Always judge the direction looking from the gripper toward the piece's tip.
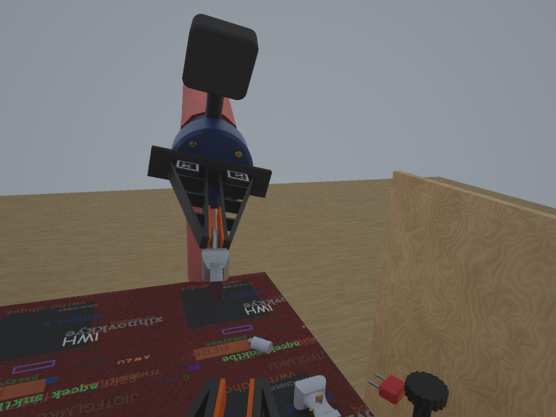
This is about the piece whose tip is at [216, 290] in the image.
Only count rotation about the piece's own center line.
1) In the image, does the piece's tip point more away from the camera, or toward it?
Toward
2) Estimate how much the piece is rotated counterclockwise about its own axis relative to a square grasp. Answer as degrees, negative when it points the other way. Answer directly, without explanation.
-12
